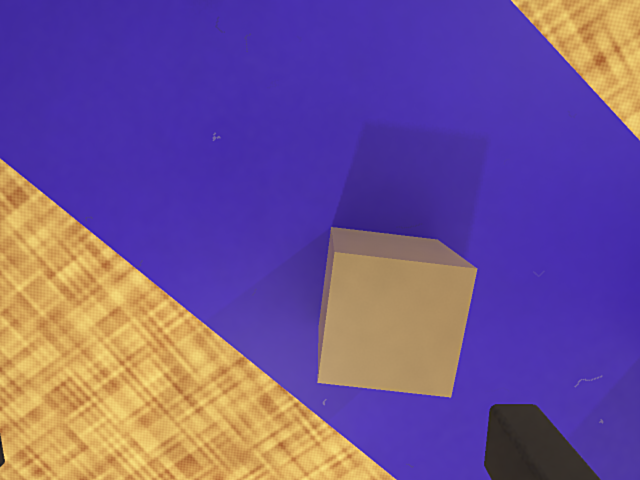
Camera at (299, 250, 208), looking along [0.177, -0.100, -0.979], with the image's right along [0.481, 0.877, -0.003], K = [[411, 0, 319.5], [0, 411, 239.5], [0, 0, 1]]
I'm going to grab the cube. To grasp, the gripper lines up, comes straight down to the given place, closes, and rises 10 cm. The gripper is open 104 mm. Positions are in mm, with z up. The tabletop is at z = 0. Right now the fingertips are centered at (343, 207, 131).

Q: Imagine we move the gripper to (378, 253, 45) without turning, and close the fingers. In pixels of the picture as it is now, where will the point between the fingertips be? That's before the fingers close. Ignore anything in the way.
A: (415, 318)

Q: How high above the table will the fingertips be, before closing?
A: 45 mm

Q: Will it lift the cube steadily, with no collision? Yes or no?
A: Yes

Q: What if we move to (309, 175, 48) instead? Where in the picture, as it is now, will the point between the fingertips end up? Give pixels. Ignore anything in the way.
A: (168, 266)
